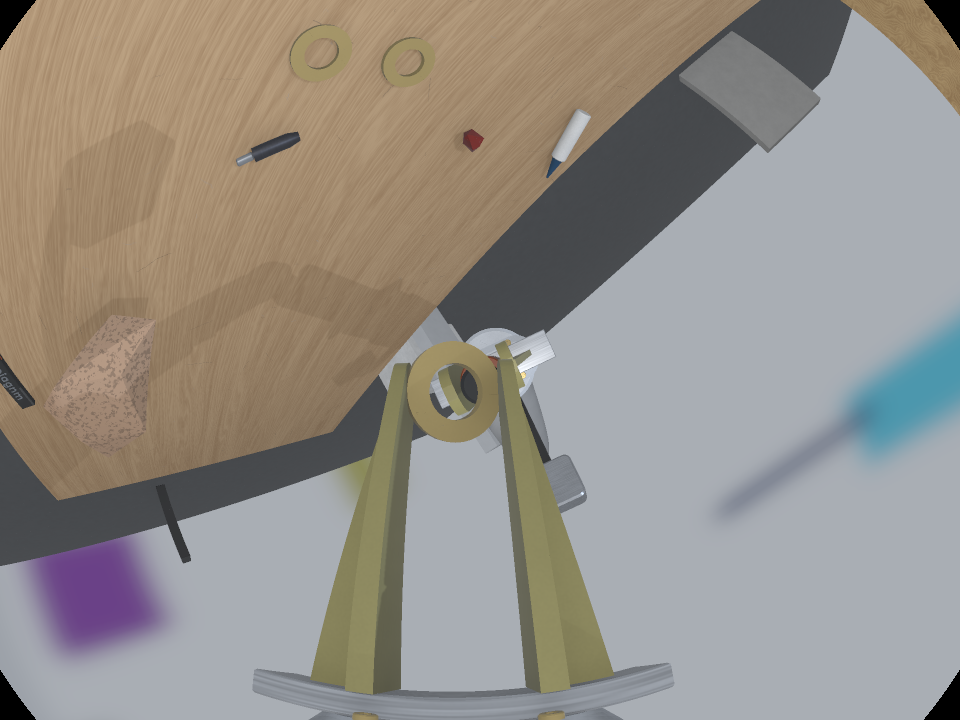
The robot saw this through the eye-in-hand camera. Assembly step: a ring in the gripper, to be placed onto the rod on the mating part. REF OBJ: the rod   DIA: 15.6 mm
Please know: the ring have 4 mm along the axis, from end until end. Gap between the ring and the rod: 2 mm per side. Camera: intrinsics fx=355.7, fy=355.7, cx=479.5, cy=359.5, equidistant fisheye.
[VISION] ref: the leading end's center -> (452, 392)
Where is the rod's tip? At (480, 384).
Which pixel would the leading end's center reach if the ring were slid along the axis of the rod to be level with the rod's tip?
(456, 389)
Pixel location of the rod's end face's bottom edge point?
(480, 401)
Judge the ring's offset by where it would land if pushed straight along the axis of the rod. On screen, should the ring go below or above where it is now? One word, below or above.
above
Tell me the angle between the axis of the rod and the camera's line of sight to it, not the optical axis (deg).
7 degrees
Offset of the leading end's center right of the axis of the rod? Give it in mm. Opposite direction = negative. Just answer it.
-9.0
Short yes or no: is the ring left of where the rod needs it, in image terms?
Yes
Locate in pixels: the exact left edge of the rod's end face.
(463, 384)
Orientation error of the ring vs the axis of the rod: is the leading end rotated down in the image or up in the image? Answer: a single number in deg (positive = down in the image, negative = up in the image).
8
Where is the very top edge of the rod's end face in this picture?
(480, 368)
